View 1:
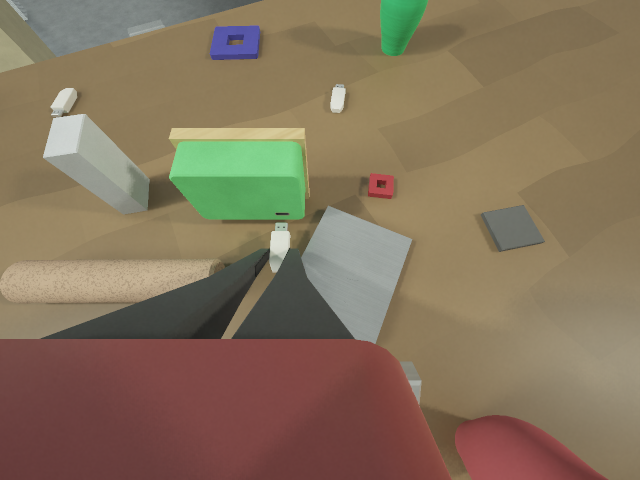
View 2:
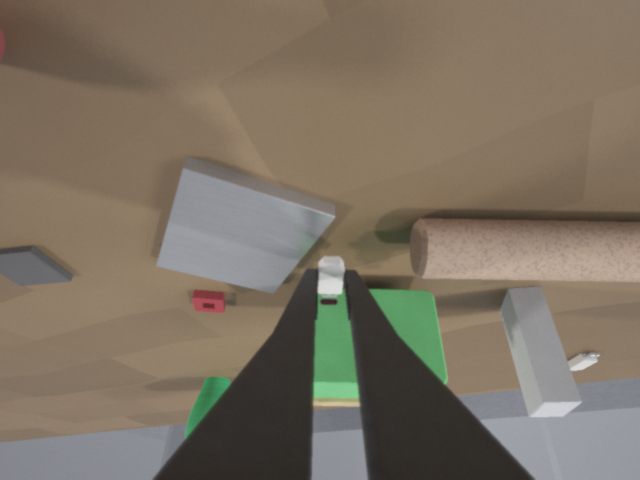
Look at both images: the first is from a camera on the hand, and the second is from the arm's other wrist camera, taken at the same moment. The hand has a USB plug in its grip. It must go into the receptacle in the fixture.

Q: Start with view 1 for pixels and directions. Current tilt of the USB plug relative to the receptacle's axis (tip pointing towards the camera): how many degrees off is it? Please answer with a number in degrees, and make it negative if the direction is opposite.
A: 0

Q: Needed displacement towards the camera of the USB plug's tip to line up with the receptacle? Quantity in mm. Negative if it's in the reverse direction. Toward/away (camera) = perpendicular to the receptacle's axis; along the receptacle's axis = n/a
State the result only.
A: 0.0
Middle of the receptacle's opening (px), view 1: (282, 214)
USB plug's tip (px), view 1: (281, 223)
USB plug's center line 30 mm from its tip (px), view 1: (278, 266)
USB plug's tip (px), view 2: (329, 295)
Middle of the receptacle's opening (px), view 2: (328, 301)
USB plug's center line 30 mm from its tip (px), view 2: (331, 263)
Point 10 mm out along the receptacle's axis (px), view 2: (329, 292)
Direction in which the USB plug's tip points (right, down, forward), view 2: [-0.02, 0.59, 0.81]
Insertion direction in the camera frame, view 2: [-0.02, 0.59, 0.81]
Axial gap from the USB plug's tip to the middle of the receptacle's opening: 7.0 mm
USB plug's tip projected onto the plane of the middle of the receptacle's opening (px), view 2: (328, 301)
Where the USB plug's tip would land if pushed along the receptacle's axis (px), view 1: (282, 214)
